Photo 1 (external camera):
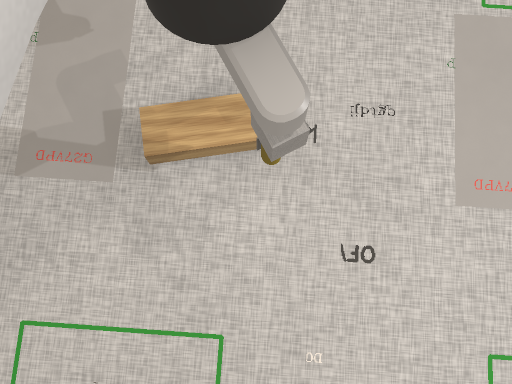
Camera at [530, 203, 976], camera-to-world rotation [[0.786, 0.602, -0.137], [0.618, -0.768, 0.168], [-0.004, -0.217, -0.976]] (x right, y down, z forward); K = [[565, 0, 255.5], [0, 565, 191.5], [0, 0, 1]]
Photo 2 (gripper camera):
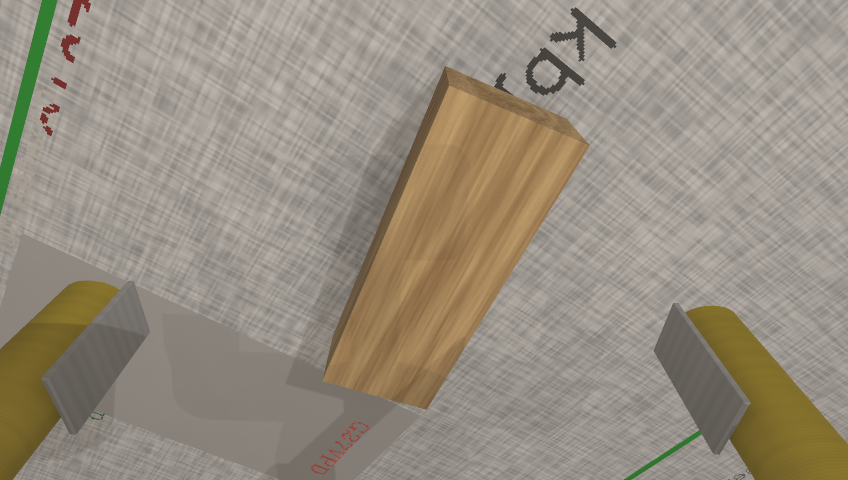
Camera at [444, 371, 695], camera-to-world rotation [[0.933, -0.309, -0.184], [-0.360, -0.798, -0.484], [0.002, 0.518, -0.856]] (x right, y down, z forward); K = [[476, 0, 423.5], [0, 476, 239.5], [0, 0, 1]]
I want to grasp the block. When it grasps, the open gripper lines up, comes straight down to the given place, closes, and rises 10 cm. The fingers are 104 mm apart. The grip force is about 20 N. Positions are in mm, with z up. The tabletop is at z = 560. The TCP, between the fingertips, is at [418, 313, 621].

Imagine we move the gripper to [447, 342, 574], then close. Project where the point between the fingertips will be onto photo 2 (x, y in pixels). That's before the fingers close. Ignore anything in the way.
[477, 76]

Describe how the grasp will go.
It slips out as the fingers close.
